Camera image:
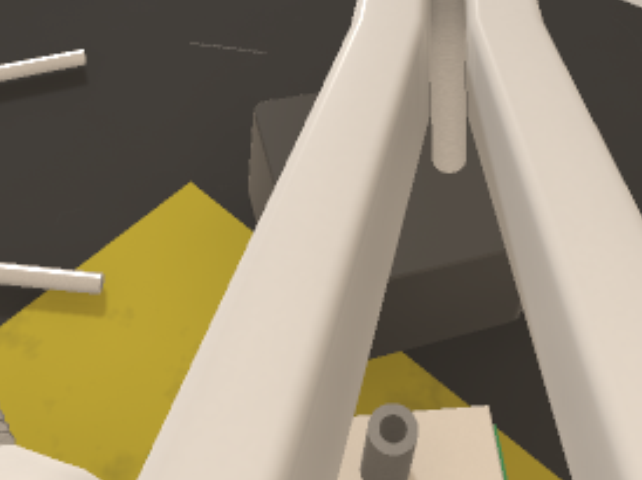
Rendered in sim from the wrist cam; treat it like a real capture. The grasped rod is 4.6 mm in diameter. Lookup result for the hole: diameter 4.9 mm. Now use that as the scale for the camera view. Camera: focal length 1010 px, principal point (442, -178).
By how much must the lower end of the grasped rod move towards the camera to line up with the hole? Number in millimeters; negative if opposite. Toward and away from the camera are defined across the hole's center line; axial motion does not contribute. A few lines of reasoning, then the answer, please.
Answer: Tip at (449, 160), hole at (393, 428)
Gap along the axis ≈ 66.2 mm
Pushed straight in, it lands at (393, 431)
Its miss has a component of 2.8 px nearer to the camera
Scale that way ≈ 5.86 px/mm
Offset = 2.8 / 5.86 = 0.5 mm
=> -0.5
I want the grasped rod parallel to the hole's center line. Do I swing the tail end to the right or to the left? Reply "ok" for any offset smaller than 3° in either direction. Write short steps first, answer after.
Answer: Tip at (449, 160)
20 mm back along its center line: (447, 55)
If it were straight, that would be at (471, 53)
The difference has a component of 22.9 px to the left
At about 7.7 px/mm, that's 22.9 / 7.7 = 3.0 mm
Its tail end leans asin(3.0 / 20) = 9° that way, so its tip points to the right
=> right
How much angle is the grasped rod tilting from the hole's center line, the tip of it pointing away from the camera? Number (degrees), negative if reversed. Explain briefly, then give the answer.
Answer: Tip at (449, 160)
20 mm back along its center line: (447, 55)
If it were straight, that would be at (471, 53)
The difference has a component of 6.0 px nearer to the camera
At about 5.2 px/mm, that's 6.0 / 5.2 = 1.2 mm
Its tail end leans asin(1.2 / 20) = 3° that way, so its tip points further from the camera
=> 3
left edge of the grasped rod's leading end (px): (433, 158)
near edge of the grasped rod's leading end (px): (446, 174)
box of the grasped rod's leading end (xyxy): [432, 147, 465, 174]
